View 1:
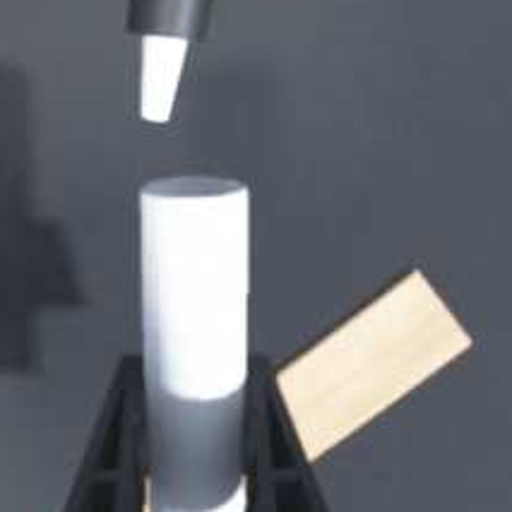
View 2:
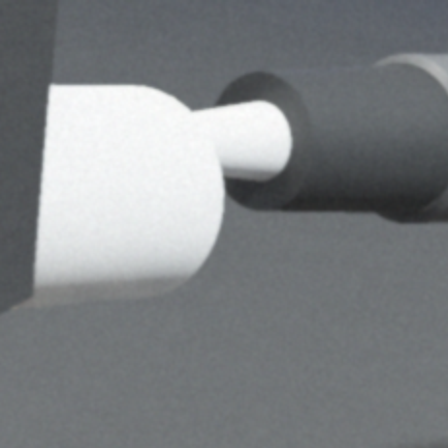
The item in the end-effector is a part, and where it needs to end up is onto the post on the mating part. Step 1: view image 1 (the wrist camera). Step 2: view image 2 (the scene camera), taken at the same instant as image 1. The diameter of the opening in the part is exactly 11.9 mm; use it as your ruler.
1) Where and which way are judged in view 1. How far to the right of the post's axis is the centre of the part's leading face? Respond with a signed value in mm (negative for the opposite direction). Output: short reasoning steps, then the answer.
Leading end at (193, 187), post at (154, 116)
Gap along the axis ≈ 9.1 mm
Pushed straight on, it lands at (203, 120)
Its miss has a component of 49.7 px to the right
Scale that way ≈ 7.71 px/mm
Offset = 49.7 / 7.71 = 6.4 mm
Answer: 6.4

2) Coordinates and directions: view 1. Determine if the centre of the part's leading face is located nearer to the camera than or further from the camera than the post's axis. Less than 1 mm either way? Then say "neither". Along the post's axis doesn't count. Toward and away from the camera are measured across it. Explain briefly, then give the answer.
View 1: leading end at (193, 187), post at (154, 116)
View 2: leading end at (135, 193), post at (159, 143)
Let g be the gap along the axis, d the offset away from view 1's camera, and s the offset to the right in view 1
s ≈ 6.5 mm
In view 1 it looks 8.6 mm out along the axis: 0.99 g - 0.17 d = 8.6
In view 2 it looks 3.3 mm across the axis (down is positive): 0.99 d + 0.14 s = 3.3
Solving: g = 9.1 mm, d = 2.4 mm
Answer: further

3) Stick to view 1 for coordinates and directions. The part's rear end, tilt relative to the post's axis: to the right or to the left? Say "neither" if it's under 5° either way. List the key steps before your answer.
Leading end at (193, 187)
30 mm back along its center line: (194, 394)
If it were straight, that would be at (163, 390)
The difference has a component of 31.2 px to the right
At about 7.03 px/mm, that's 31.2 / 7.03 = 4.4 mm
Its rear end leans asin(4.4 / 30) = 8° that way, so its leading end points to the left
Answer: right

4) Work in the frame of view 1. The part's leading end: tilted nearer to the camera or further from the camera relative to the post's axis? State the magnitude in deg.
1° further
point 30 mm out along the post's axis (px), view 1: (125, 332)
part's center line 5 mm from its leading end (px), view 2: (92, 194)
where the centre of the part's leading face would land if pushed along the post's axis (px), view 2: (226, 190)
